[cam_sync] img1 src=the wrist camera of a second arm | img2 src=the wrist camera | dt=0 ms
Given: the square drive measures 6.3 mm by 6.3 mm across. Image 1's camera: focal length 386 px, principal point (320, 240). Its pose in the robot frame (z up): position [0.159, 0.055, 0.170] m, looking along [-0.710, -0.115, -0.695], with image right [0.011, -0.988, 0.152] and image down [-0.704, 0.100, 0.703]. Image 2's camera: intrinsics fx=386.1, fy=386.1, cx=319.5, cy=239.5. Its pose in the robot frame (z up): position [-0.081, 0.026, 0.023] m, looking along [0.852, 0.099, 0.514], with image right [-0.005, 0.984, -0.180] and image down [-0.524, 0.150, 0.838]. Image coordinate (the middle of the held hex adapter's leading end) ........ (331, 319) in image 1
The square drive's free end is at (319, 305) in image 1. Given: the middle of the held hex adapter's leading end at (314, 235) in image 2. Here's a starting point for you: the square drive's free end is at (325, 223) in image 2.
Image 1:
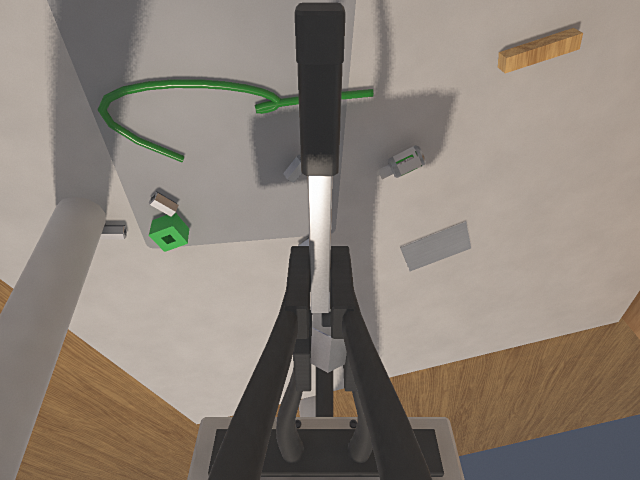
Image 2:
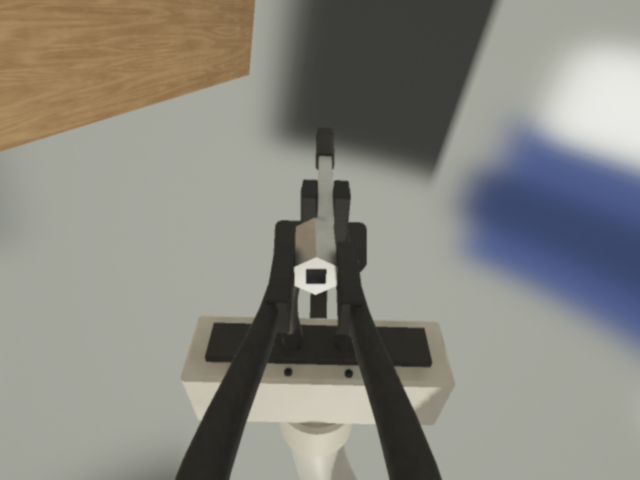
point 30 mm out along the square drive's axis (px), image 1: (319, 353)
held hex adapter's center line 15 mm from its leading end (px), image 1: (328, 343)
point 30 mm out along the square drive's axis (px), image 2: (325, 275)
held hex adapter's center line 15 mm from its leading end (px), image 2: (315, 260)
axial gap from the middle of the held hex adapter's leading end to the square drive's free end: 6.2 mm
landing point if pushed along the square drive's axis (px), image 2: (314, 225)
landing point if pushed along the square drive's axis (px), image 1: (331, 308)
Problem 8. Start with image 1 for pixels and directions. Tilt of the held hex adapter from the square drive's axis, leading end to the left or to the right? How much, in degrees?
2.3° right
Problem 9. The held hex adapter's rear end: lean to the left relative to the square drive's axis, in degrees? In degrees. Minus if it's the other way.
2.3
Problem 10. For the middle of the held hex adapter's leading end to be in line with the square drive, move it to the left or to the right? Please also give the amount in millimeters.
4.0 mm left
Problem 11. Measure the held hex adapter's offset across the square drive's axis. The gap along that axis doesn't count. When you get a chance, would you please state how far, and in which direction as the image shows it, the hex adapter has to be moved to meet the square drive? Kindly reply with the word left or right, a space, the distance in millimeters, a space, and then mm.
left 4.0 mm
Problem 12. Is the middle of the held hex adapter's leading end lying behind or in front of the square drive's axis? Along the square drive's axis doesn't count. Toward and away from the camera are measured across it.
in front
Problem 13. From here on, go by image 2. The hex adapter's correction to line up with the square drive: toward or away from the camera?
Toward
